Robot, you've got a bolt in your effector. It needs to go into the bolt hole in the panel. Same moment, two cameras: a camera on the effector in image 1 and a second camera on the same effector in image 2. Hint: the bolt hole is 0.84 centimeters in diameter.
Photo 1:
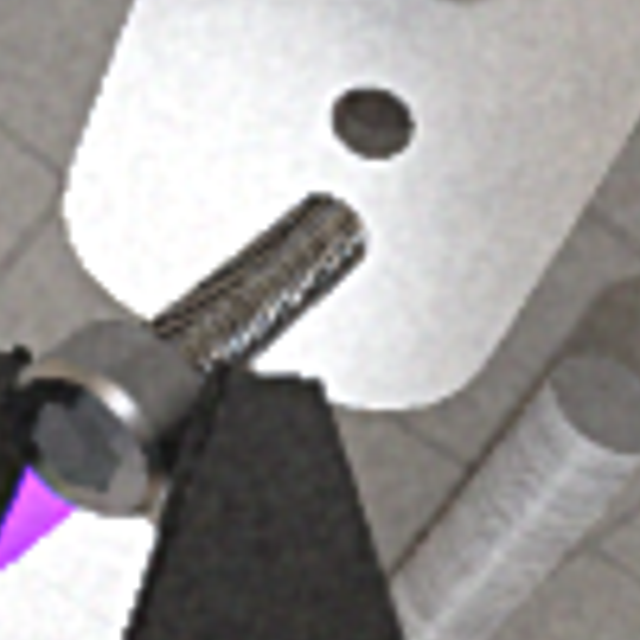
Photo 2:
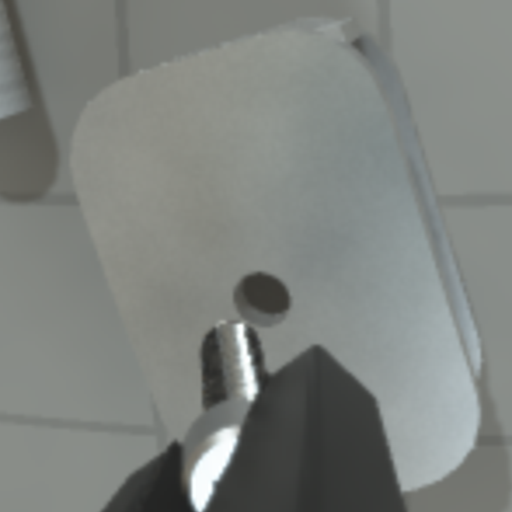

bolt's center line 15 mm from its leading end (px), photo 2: (237, 396)
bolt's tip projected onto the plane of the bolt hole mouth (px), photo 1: (371, 123)
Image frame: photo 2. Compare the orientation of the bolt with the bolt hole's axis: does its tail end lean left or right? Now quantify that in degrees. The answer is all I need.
17 degrees right
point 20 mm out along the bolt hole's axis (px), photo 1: (323, 246)
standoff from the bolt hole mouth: 18 mm
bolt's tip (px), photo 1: (329, 232)
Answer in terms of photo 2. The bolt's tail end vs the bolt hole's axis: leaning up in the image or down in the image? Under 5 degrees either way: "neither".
neither
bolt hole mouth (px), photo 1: (371, 123)
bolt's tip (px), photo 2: (231, 348)
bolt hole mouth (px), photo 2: (262, 300)
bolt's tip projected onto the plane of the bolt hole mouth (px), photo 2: (262, 299)
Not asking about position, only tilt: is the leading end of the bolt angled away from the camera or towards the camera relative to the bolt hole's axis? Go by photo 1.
away
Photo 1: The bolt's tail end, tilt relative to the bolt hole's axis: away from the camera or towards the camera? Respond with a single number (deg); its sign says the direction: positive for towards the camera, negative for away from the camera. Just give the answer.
+5
